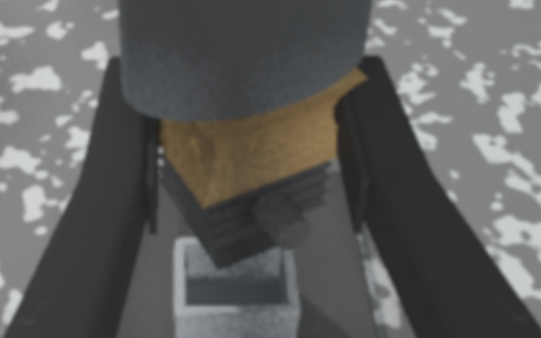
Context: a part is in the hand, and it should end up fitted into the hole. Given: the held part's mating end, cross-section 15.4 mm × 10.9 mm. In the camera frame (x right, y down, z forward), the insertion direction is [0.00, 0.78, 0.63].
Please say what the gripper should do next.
Tilt the part's back end 2.4 degrees toward the viewer, pivoting on its tip. Turn it 26.6 degrees clockwise, as seen from its back end. Move the part 4.3 mm toward the viewer. Then guide it straight in.
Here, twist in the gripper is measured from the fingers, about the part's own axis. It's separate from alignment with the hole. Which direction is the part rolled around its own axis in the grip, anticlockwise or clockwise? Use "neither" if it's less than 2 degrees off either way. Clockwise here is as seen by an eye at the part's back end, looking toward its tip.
Anticlockwise
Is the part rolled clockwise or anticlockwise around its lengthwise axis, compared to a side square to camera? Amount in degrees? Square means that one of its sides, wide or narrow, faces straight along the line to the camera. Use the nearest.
32.1 degrees anticlockwise
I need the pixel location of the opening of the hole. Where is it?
(235, 273)
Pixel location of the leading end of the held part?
(239, 238)
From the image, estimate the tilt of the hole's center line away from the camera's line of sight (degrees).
36.8
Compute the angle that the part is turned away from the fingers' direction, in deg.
90.0
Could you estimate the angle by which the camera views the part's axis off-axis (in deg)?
41.4
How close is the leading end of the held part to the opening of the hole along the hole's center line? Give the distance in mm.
4.0 mm
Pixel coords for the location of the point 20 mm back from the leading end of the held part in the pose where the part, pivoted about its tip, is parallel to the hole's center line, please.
(244, 155)
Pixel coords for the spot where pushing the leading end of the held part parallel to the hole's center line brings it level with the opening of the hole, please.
(238, 253)
